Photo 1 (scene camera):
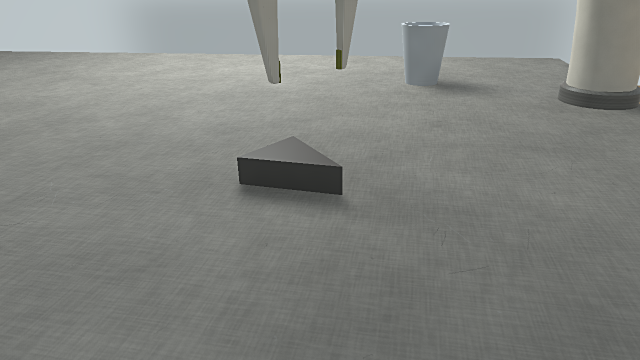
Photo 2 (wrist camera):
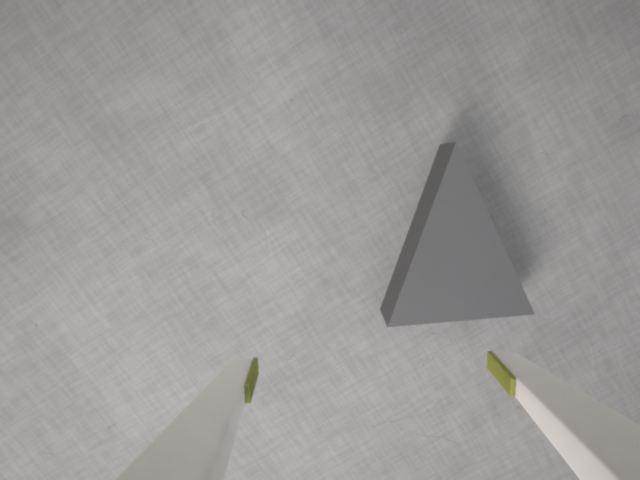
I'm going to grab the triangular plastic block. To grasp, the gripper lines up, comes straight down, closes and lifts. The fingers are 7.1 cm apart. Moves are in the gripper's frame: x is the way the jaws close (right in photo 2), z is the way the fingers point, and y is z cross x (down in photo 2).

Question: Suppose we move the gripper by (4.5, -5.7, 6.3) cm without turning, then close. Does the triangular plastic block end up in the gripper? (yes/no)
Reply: yes

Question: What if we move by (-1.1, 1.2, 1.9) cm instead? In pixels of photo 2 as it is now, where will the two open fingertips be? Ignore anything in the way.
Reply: (236, 371) and (433, 365)

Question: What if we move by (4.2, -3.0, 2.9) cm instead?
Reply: (381, 249) and (575, 243)
